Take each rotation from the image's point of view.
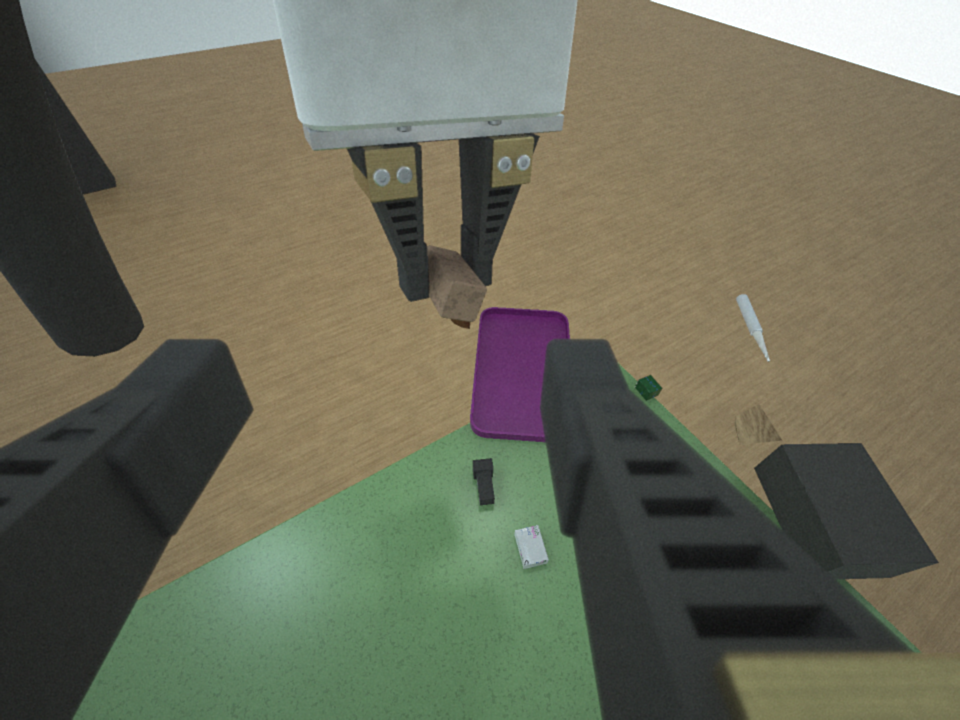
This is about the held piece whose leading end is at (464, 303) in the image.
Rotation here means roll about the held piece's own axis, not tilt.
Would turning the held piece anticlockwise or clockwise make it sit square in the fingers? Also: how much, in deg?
Anticlockwise, 21°
